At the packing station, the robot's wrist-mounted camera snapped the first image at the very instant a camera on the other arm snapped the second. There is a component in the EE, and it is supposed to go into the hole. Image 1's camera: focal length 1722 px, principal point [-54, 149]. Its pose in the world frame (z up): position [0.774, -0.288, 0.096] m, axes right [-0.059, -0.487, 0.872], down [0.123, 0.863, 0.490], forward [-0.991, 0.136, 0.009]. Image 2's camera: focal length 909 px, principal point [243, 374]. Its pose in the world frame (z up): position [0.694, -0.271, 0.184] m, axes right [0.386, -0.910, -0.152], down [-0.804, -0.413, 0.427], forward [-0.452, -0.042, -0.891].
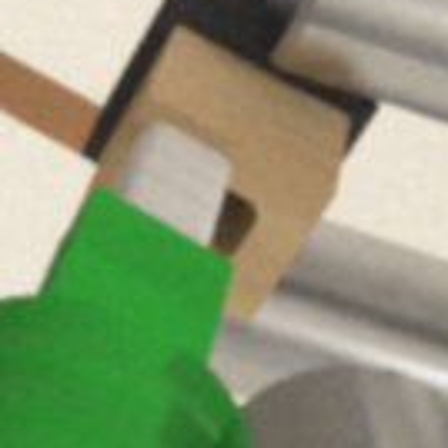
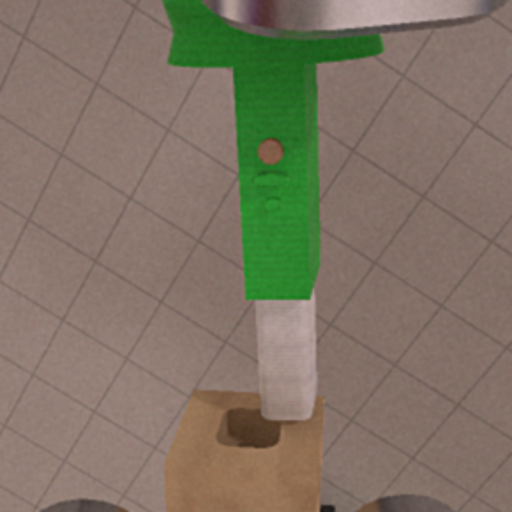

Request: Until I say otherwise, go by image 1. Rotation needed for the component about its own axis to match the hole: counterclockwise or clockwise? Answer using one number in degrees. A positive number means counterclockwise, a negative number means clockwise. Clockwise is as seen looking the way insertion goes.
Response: 3

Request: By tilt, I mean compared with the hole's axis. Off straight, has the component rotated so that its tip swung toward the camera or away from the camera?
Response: Toward the camera

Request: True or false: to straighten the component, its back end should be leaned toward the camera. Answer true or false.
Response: true

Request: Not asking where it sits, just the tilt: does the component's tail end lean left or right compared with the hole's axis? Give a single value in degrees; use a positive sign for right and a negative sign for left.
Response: 0

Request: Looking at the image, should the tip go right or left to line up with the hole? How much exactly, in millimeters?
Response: Right, 2.4 mm

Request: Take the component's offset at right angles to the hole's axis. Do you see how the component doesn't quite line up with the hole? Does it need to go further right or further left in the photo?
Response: It needs to go further right.

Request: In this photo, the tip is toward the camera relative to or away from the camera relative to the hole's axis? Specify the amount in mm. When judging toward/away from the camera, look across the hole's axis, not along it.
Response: Toward, 3.7 mm

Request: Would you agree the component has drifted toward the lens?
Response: Yes

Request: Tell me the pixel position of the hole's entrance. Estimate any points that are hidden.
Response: [198, 212]

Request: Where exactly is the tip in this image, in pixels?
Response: [178, 162]

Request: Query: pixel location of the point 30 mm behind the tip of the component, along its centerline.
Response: [81, 432]

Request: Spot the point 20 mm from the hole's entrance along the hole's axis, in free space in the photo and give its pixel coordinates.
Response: [148, 367]

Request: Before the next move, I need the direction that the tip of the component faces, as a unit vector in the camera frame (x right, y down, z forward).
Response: [0.29, -0.48, 0.83]

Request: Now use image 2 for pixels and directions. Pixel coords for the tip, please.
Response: [289, 404]

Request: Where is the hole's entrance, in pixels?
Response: [250, 427]

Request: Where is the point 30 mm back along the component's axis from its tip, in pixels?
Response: [276, 50]

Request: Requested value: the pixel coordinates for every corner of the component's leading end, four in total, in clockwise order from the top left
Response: [269, 388], [318, 389], [311, 421], [259, 420]

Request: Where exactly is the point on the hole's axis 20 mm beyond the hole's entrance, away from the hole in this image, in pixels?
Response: [251, 199]

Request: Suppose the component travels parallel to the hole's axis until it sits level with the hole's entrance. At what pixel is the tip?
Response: [289, 413]

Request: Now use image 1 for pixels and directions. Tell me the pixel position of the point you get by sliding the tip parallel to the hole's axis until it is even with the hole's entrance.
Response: [180, 156]
